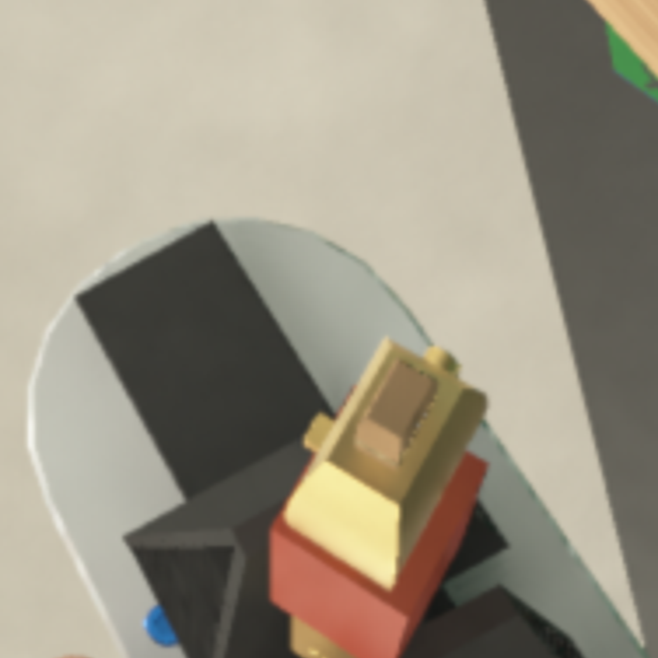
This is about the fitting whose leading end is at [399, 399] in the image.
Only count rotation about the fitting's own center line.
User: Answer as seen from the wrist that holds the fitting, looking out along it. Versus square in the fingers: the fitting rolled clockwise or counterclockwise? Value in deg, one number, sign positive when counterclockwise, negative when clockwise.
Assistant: -29.5
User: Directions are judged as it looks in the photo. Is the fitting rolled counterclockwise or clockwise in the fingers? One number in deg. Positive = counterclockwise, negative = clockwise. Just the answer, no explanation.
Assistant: 29.5
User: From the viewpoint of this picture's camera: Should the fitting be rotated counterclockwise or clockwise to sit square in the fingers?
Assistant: clockwise
